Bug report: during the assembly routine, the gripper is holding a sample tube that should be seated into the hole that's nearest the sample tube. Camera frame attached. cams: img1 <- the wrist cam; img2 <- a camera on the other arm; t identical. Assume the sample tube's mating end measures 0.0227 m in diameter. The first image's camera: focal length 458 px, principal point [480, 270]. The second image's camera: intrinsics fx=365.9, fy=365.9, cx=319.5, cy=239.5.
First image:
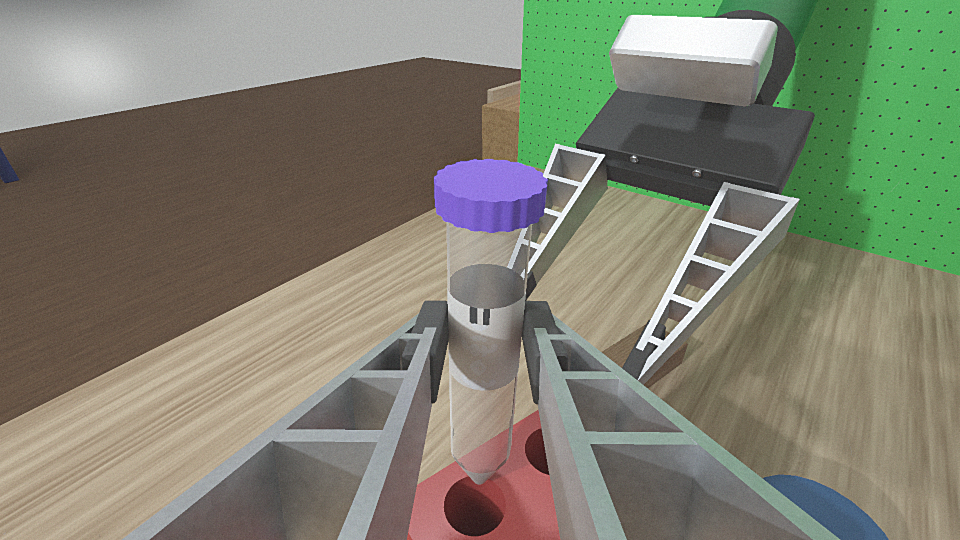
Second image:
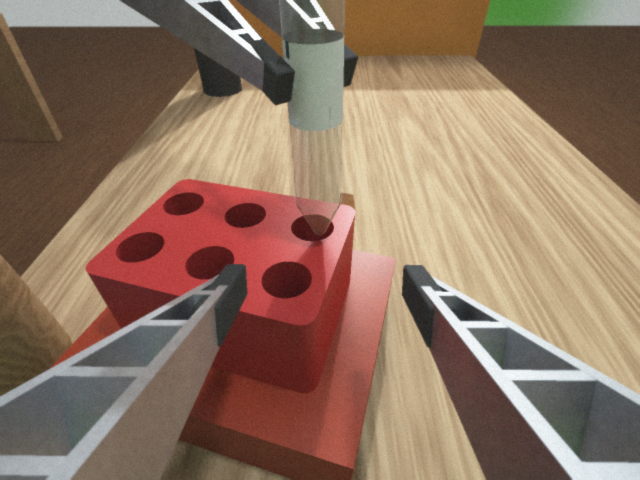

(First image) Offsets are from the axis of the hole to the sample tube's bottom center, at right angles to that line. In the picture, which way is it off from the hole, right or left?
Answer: right
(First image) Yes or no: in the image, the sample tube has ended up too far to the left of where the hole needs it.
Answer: No
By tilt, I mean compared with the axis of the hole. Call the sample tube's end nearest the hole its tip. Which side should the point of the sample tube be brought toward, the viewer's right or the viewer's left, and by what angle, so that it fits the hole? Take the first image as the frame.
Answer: The viewer's right, 1.7°
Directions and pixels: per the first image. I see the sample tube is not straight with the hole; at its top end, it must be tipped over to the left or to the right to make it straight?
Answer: It must be tipped to the left.
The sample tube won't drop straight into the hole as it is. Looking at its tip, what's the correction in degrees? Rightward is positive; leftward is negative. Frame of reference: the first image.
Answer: +1.7°
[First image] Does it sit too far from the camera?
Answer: Yes.
